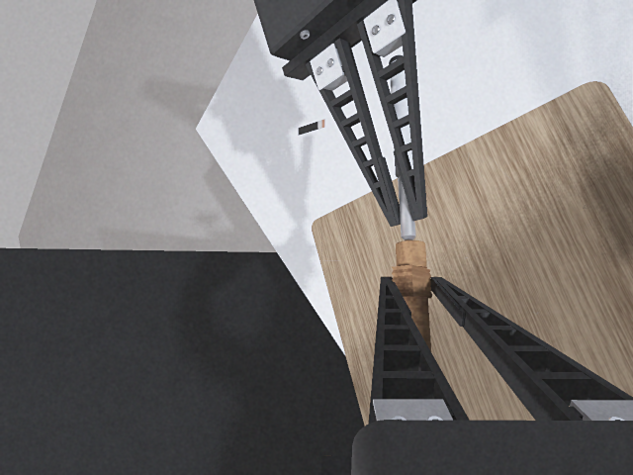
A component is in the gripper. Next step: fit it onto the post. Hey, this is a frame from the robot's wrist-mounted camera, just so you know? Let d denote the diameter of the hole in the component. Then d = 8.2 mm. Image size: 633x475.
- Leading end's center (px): (410, 243)
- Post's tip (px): (408, 240)
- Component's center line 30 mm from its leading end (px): (413, 303)
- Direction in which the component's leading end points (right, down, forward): [0.02, -0.97, 0.25]
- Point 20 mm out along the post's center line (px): (411, 278)
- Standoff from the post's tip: 2.5 mm
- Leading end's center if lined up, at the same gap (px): (409, 244)
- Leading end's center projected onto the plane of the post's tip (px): (409, 238)
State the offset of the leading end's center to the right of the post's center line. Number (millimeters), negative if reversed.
0.6
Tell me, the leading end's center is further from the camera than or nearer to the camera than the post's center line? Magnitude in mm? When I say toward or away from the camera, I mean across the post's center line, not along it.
Hard to tell from this view: somewhere between 6.0 mm nearer and 4.0 mm further. I'd look again from closer, or from another side.
